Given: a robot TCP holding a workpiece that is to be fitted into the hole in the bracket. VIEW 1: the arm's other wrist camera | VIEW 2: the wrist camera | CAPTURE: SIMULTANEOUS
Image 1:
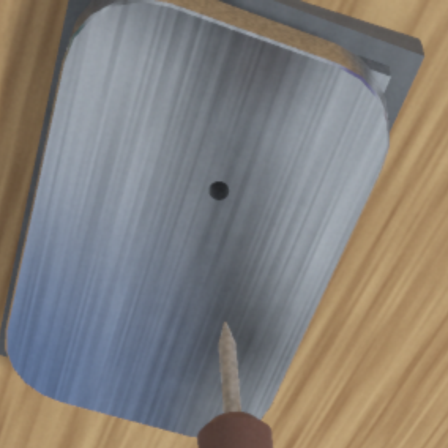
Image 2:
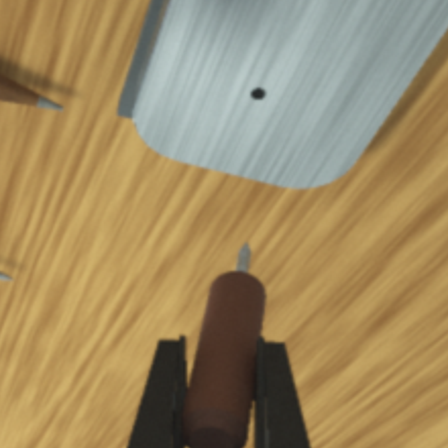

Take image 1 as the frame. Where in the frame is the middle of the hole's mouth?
[218, 190]
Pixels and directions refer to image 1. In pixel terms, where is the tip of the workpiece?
[225, 322]
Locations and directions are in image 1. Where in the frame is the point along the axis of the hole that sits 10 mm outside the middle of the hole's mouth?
[216, 221]
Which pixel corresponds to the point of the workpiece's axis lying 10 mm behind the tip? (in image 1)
[229, 380]
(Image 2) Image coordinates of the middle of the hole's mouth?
[258, 94]
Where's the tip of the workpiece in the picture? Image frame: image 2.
[246, 242]
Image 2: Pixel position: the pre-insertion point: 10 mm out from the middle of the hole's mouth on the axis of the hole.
[258, 126]
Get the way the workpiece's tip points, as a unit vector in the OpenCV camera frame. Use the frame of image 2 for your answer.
[0.13, -0.62, 0.77]
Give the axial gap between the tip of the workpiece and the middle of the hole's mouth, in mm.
41 mm
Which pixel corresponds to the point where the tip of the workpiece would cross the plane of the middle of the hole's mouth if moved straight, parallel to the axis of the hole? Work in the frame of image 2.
[247, 99]
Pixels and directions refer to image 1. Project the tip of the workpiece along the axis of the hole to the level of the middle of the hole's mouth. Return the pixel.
[232, 182]
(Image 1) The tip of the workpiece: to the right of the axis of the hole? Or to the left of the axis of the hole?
right
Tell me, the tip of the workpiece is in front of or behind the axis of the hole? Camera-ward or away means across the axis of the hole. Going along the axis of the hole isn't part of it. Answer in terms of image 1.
in front
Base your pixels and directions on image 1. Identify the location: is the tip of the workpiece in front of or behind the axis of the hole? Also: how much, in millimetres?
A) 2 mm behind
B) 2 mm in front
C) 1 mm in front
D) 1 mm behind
B
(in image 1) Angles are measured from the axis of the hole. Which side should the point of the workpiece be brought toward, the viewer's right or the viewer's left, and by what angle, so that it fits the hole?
The viewer's right, 7.0°
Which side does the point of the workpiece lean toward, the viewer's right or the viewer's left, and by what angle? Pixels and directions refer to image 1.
The viewer's left, 7.0°
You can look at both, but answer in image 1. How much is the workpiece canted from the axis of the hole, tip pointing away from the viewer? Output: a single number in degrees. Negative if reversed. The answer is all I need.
-20.6
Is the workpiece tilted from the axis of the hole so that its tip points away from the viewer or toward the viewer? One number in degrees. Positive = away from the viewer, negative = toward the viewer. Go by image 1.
-20.6
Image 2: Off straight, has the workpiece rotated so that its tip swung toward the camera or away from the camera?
Away from the camera
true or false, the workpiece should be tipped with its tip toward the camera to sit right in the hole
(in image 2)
true
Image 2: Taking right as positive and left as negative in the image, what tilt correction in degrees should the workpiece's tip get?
-4.8°
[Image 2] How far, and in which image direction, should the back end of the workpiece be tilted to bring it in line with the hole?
4.8° to the right
